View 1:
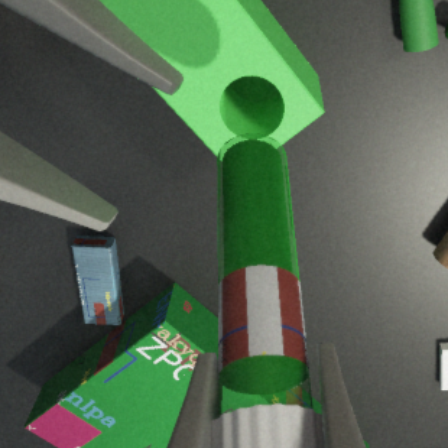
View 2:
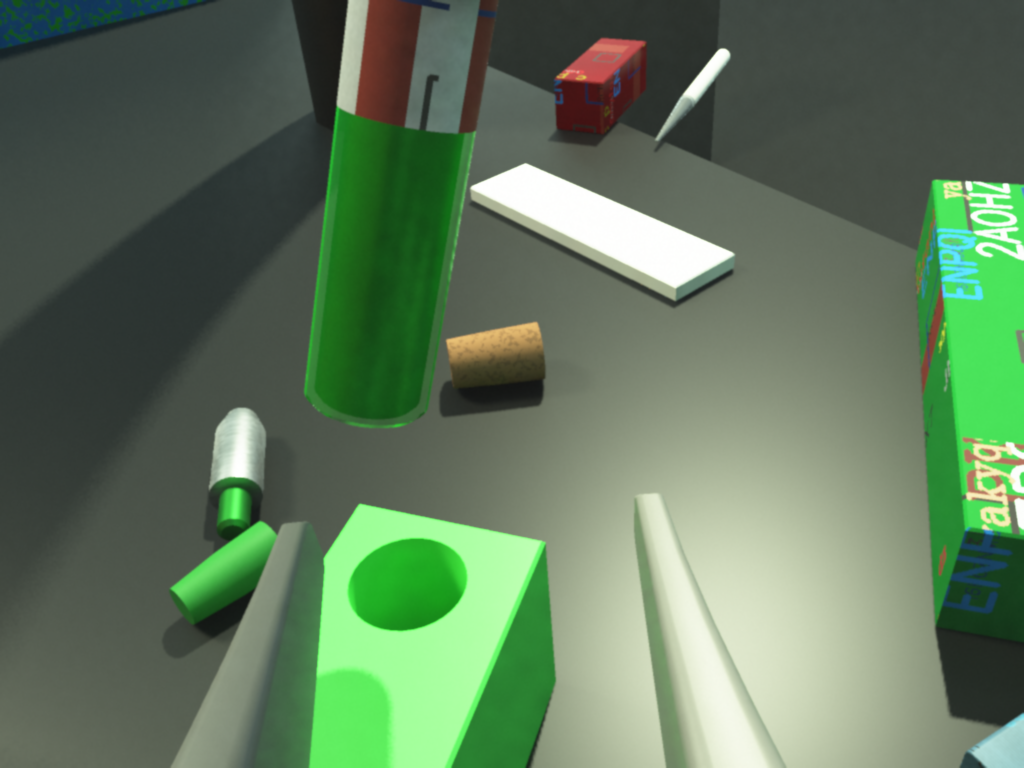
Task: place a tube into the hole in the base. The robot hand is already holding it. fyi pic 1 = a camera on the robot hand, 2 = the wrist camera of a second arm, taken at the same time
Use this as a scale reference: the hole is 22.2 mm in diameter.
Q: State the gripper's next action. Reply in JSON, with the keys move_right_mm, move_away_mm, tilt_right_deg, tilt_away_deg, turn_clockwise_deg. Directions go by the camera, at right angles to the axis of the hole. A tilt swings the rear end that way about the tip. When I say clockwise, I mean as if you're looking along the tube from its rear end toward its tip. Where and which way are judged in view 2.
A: {"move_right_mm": 0.5, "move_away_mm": -1.5, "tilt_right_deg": -18, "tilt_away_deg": -10, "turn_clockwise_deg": 0}
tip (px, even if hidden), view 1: (251, 157)
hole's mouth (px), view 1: (252, 108)
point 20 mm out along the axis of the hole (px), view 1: (249, 130)
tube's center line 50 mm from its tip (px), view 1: (260, 308)
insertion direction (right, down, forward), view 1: [-0.02, -0.56, 0.83]
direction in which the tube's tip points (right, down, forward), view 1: [-0.08, -0.81, 0.58]
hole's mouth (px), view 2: (407, 582)
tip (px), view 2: (366, 402)
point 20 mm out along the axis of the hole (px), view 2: (391, 504)
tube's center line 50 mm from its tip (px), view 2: (412, 78)
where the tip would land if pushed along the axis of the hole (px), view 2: (403, 576)
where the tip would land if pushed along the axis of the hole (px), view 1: (256, 108)
